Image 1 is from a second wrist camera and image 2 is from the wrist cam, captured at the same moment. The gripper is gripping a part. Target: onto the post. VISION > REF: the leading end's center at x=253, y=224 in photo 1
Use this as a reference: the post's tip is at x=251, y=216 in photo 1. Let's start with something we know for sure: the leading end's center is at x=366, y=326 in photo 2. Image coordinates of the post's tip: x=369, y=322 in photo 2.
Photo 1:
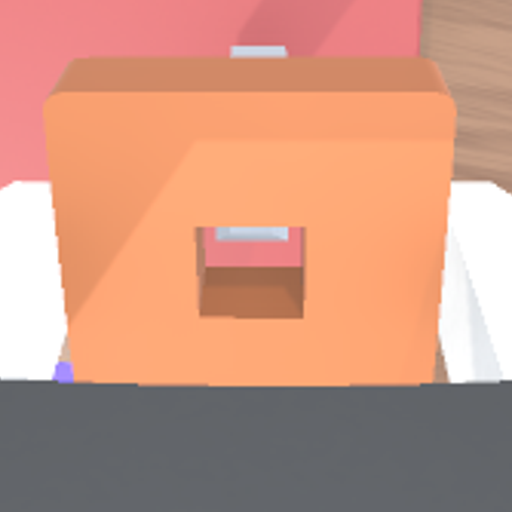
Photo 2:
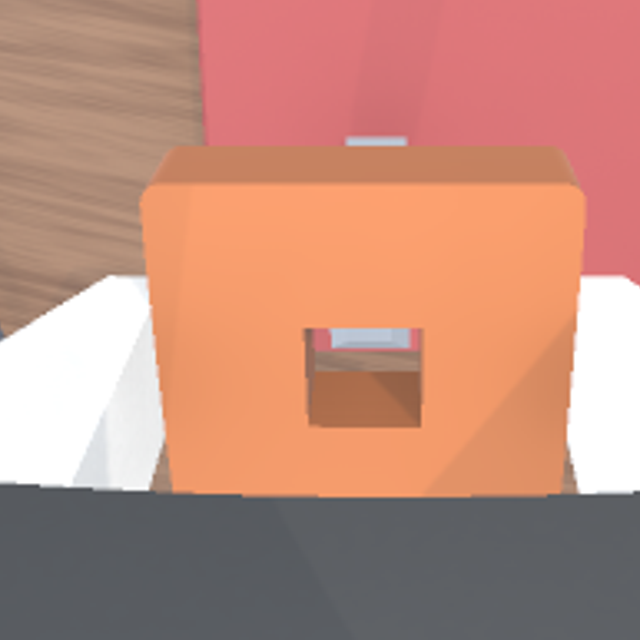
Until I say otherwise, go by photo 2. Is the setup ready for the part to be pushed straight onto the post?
Yes. It's lined up and straight, so guide it straight on.
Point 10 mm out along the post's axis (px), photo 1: x=248, y=258
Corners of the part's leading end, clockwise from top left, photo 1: x=63, y=56, x=440, y=56, x=418, y=365, x=93, y=363
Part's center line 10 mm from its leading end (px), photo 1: x=250, y=267
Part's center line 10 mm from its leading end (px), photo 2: x=364, y=373
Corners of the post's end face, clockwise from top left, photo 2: x=346, y=302, x=391, y=302, x=391, y=341, x=347, y=341
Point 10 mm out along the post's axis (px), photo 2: x=367, y=368
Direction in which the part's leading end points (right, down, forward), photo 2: [0.00, -0.34, 0.94]
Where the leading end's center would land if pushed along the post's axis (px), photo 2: x=366, y=319
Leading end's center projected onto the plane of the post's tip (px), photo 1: x=253, y=218
